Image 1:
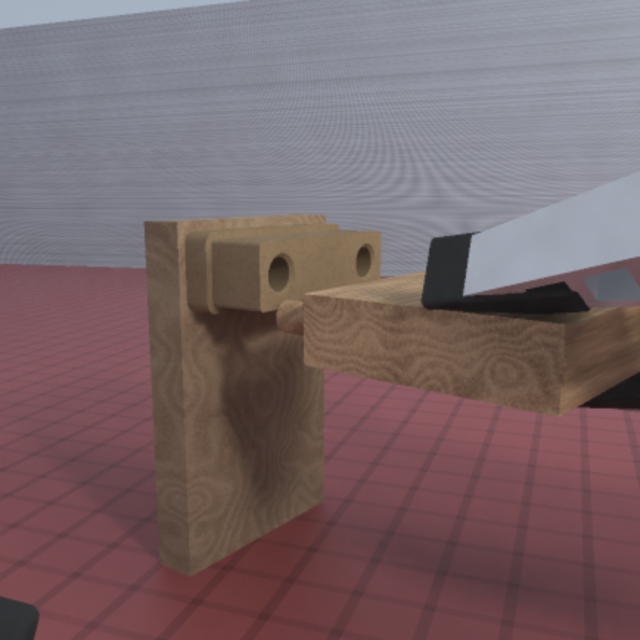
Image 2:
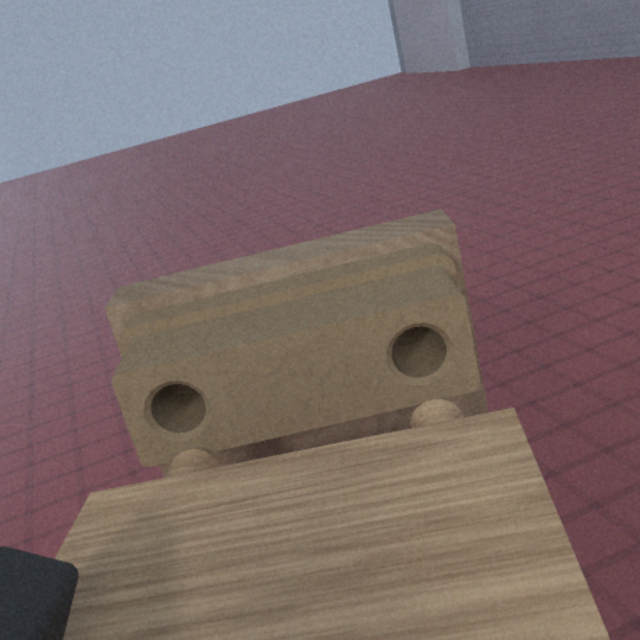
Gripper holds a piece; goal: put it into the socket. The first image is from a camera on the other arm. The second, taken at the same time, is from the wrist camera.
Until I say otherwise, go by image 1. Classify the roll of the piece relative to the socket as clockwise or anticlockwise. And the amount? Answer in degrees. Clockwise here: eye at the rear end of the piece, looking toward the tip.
Anticlockwise, 1.2°
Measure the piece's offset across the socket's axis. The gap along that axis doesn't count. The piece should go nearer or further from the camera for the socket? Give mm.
Nearer, 1.7 mm.
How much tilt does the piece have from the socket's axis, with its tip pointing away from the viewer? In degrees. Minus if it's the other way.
5.2
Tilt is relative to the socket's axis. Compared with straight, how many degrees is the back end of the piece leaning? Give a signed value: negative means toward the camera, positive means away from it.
-5.2°
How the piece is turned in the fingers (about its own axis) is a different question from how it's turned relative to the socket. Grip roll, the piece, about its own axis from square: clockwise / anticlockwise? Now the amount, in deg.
Anticlockwise, 30.3°
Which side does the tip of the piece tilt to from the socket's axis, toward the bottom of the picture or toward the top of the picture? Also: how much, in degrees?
Up, 0.8°
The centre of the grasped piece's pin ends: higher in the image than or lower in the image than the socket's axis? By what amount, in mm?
Lower, 10.2 mm
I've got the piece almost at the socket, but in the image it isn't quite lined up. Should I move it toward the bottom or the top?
top
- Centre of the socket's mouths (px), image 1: (326, 267)
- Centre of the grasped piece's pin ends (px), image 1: (335, 305)
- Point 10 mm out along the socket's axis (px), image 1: (357, 269)
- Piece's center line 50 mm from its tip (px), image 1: (502, 326)
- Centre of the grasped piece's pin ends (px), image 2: (314, 445)
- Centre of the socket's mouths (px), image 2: (298, 383)
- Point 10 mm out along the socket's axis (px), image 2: (299, 411)
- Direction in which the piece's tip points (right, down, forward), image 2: [0.05, -0.35, 0.94]
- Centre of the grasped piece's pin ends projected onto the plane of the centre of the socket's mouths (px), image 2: (313, 437)
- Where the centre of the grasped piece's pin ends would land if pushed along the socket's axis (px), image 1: (326, 304)
